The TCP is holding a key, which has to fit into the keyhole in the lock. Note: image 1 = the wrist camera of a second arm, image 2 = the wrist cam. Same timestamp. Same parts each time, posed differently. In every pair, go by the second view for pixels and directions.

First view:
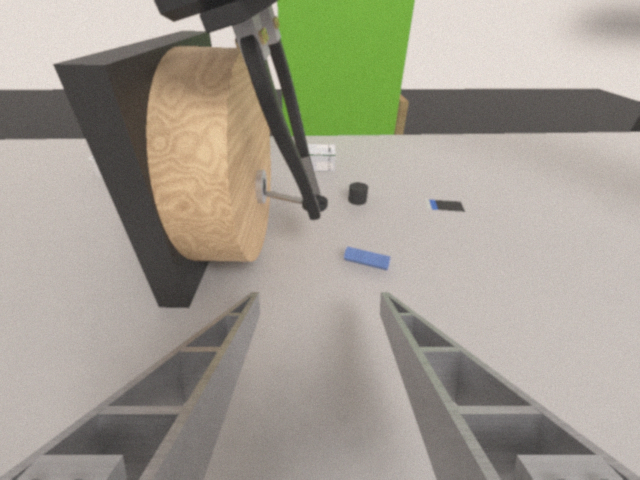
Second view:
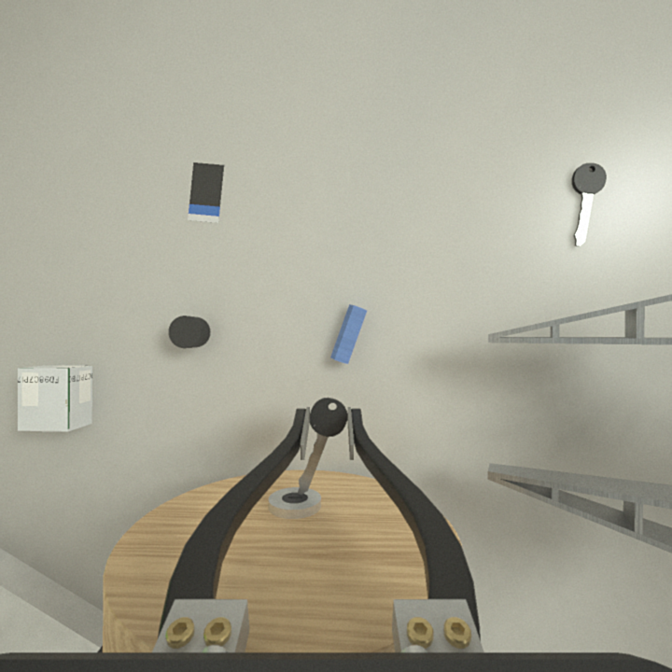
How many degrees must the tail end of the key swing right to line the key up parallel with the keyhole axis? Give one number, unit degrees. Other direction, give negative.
-20.1
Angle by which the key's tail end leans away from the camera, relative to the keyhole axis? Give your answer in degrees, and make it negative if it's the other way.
-2.9
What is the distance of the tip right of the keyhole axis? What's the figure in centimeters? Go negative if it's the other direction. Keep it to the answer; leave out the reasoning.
+0.21
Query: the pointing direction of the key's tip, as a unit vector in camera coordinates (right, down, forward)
[-0.36, 0.93, 0.02]
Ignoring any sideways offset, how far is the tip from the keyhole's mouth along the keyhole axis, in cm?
0.05 cm

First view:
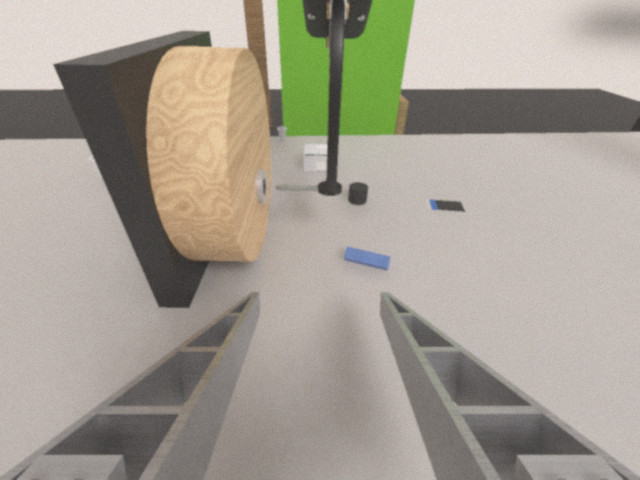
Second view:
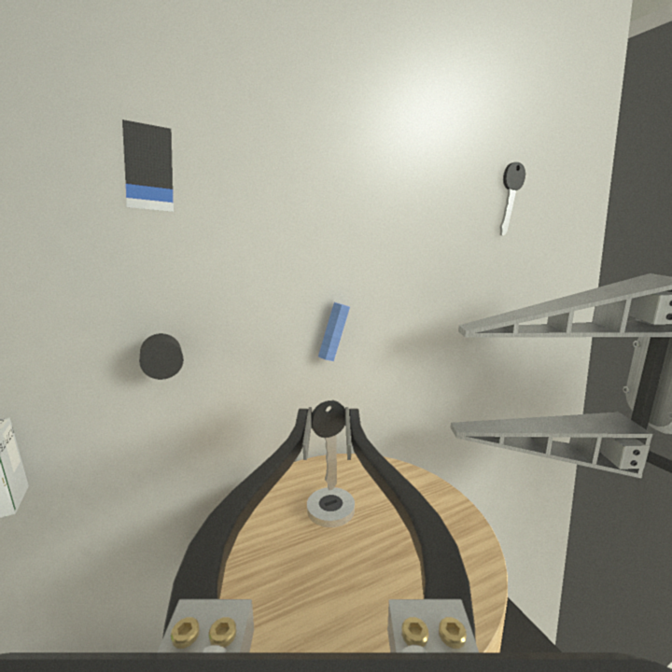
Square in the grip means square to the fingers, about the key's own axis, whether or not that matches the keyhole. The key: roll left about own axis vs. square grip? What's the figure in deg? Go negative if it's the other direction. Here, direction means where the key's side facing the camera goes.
-25.5
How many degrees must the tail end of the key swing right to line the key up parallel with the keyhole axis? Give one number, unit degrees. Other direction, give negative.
+0.2
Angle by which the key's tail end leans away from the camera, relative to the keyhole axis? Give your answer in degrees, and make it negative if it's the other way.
+0.1
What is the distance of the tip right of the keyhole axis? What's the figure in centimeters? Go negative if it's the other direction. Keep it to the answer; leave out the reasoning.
-0.01
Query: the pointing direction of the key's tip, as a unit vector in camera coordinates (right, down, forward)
[0.01, 0.96, 0.27]
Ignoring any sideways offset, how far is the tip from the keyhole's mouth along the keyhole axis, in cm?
0.87 cm

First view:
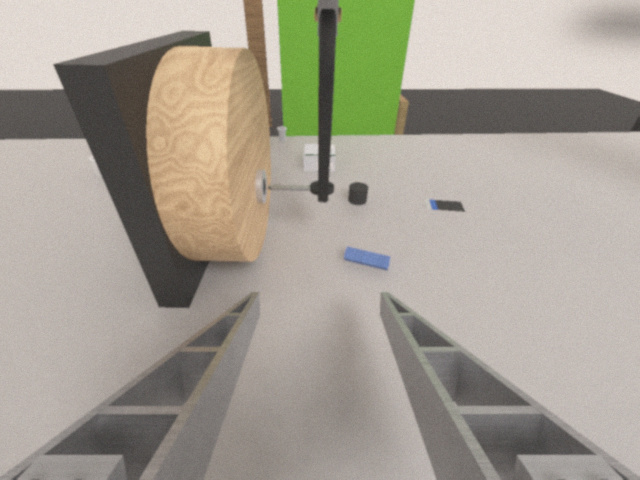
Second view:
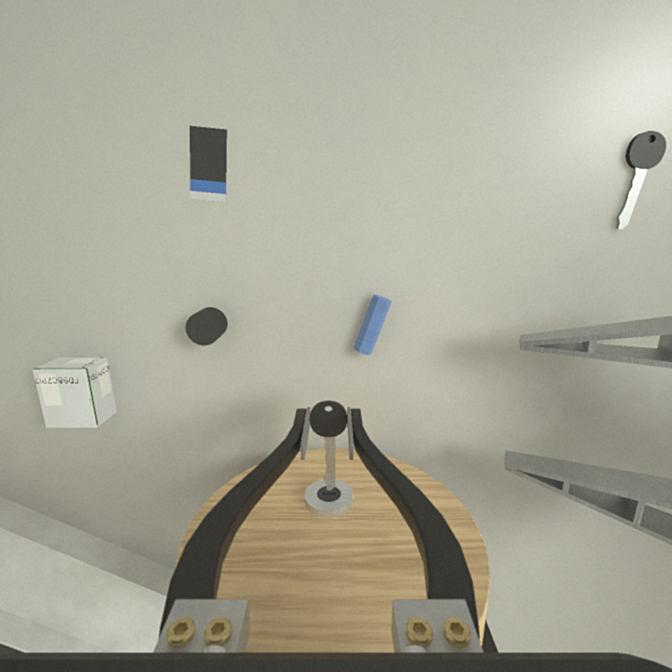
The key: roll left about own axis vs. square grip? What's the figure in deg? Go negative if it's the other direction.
0.0
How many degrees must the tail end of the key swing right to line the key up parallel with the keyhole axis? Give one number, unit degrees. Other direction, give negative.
0.0
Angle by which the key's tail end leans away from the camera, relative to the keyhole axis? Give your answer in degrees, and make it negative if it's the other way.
0.0
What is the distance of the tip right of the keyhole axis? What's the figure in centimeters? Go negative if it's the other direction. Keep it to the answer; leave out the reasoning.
0.00
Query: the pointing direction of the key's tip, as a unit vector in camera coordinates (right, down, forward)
[0.00, 0.96, 0.27]
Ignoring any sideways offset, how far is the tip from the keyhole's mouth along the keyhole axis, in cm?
0.28 cm

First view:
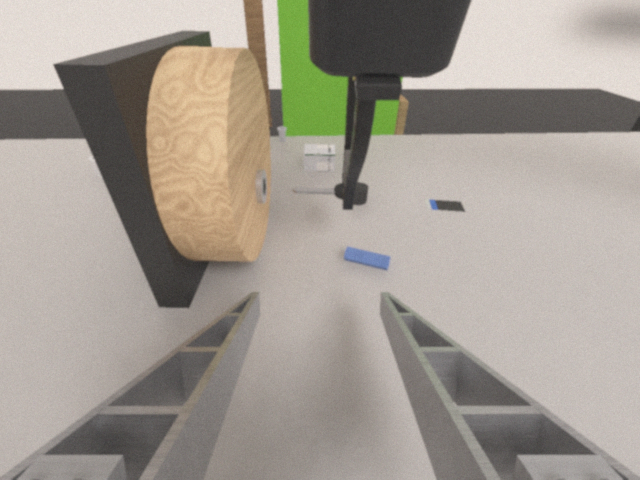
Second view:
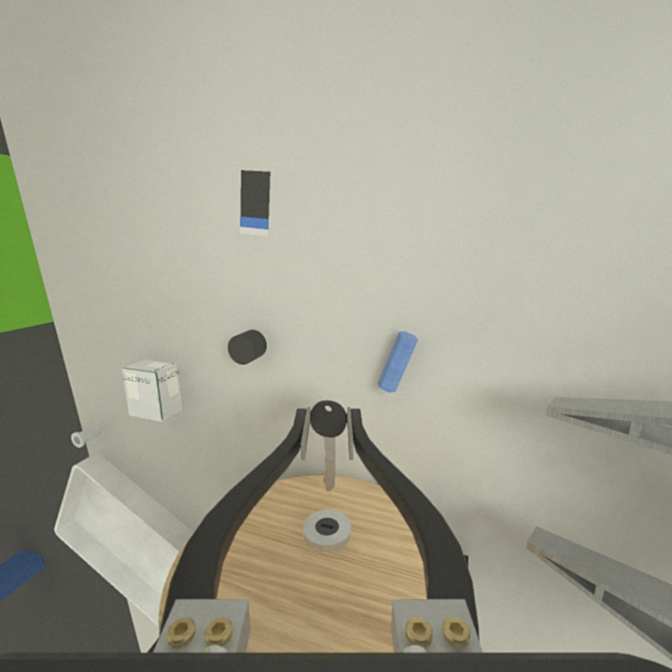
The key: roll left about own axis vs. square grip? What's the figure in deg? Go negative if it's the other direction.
+13.9
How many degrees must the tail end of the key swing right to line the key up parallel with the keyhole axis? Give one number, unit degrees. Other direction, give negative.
-0.2
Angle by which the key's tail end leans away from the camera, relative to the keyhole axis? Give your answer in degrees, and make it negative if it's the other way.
+0.9
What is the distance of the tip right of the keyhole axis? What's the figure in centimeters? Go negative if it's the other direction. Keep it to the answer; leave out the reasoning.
+0.07
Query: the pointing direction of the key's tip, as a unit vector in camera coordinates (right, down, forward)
[-0.01, 0.97, 0.24]
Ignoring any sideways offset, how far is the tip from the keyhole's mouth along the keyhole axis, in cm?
2.11 cm

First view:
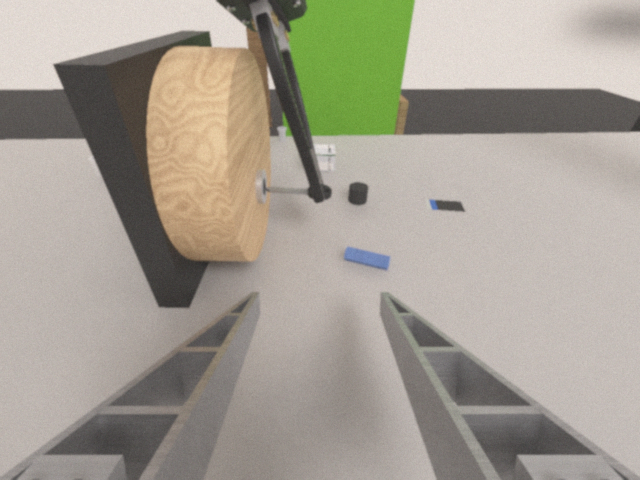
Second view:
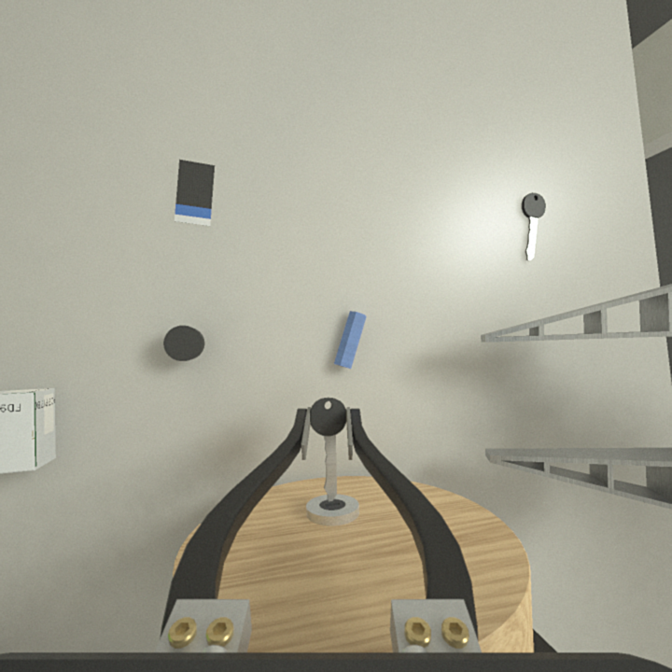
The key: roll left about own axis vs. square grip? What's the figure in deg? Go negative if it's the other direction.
-16.6
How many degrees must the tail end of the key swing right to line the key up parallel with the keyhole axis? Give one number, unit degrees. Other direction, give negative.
-0.4
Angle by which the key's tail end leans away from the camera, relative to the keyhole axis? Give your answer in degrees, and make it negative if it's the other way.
+2.0
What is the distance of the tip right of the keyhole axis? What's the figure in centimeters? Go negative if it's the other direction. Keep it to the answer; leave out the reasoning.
-0.13
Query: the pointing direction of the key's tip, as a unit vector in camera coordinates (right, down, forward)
[0.02, 1.00, -0.06]
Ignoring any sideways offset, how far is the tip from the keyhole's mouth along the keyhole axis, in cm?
0.11 cm

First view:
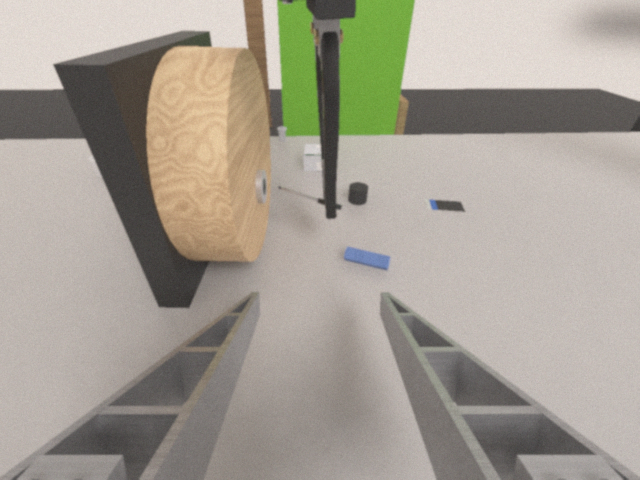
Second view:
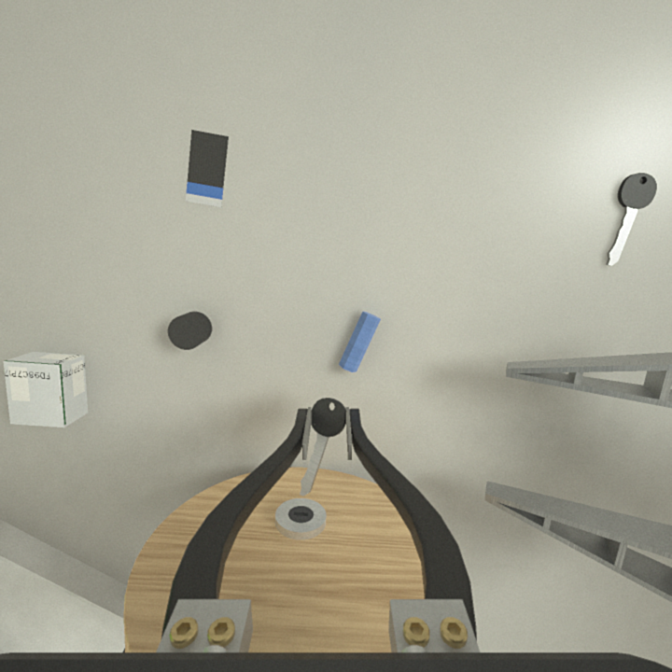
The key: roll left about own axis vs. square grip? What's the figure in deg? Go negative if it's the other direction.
+24.8
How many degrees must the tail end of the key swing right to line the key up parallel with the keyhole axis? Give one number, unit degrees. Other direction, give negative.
-14.7
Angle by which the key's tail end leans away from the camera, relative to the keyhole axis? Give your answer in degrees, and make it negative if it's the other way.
+10.7
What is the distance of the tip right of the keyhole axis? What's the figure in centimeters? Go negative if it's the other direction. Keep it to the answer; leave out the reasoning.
0.00
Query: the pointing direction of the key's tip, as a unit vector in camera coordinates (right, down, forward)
[-0.32, 0.95, 0.00]
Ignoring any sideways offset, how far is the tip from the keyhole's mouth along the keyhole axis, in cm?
1.08 cm
